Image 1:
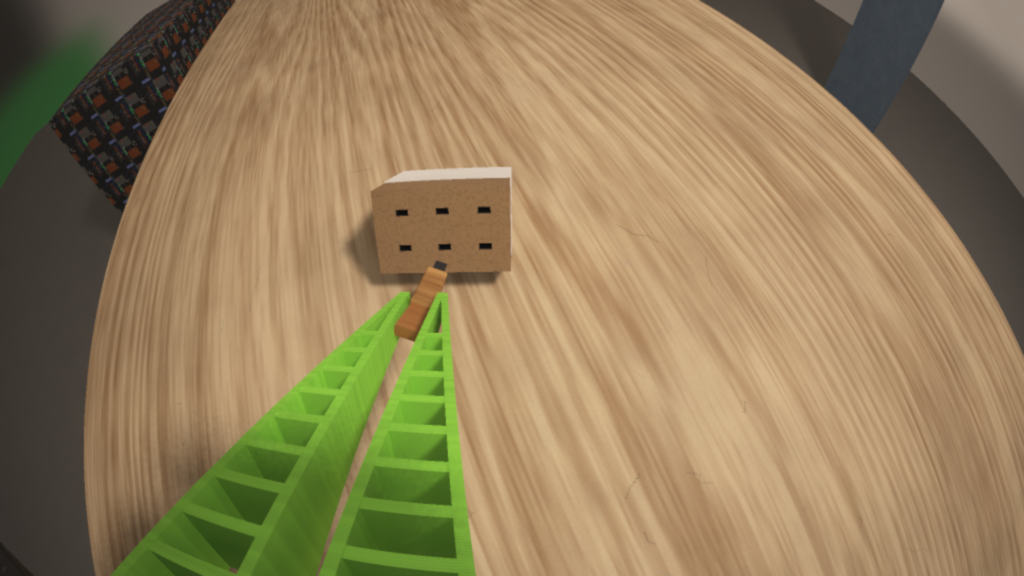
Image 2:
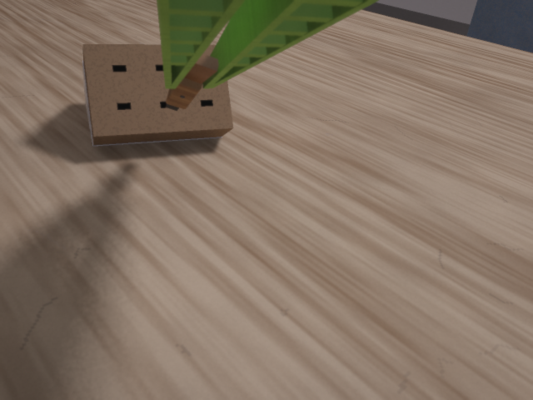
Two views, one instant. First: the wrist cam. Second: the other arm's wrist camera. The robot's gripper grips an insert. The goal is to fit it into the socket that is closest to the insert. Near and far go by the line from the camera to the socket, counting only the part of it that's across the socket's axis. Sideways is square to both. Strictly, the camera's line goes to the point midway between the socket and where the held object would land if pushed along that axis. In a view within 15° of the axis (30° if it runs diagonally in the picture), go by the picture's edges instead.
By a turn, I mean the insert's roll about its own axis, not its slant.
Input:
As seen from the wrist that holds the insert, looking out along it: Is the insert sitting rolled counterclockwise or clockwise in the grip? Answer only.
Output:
Clockwise
